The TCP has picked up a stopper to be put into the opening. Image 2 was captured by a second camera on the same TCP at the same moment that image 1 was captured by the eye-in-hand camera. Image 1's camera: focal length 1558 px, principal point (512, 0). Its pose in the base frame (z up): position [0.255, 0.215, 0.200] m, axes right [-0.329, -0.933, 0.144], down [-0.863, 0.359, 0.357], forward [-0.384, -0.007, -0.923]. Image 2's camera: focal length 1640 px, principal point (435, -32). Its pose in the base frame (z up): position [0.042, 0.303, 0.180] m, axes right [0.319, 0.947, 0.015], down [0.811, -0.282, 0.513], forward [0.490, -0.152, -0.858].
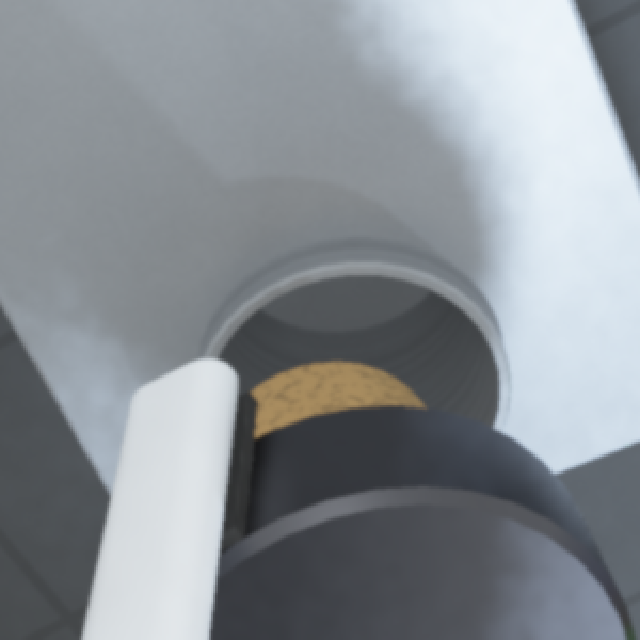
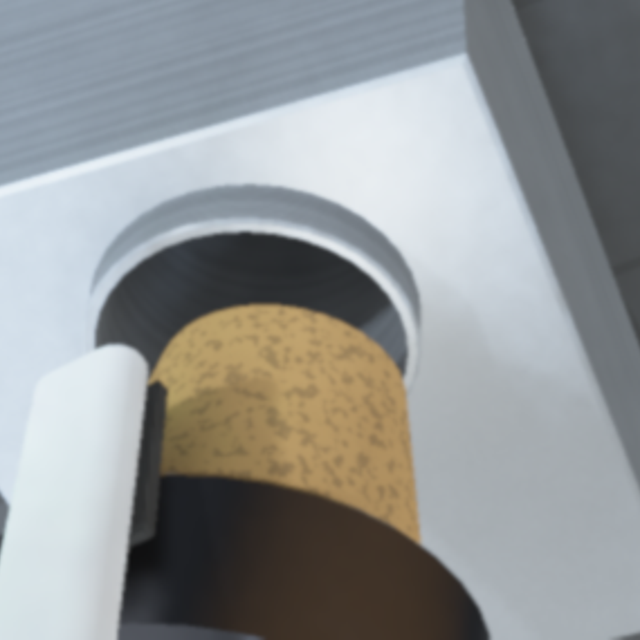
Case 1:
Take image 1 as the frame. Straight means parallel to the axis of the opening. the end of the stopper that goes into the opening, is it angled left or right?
left
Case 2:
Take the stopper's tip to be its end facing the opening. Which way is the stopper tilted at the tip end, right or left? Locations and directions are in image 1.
Left
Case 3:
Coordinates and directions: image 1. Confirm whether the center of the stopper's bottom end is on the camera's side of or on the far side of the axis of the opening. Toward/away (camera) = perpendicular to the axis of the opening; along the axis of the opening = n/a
Far side
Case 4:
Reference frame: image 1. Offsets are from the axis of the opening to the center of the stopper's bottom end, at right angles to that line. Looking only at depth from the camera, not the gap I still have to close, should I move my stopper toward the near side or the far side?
Toward the near side.
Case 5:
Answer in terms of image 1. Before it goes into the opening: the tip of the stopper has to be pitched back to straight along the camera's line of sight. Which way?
Toward the lens
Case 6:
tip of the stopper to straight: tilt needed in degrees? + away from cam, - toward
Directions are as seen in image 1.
-5°
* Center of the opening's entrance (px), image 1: (355, 402)
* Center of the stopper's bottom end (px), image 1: (323, 467)
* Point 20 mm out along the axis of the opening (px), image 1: (365, 520)
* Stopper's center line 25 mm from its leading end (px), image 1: (357, 611)
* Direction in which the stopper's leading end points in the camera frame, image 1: [-0.24, -0.26, 0.94]
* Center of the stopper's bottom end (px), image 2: (282, 390)
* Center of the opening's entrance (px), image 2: (251, 352)
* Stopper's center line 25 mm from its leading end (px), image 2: (238, 613)
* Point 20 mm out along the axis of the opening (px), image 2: (234, 500)
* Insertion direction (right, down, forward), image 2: [-0.02, -0.51, 0.86]
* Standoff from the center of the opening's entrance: 7.9 mm
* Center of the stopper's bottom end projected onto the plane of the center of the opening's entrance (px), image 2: (287, 335)
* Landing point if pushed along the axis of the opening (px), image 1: (321, 422)
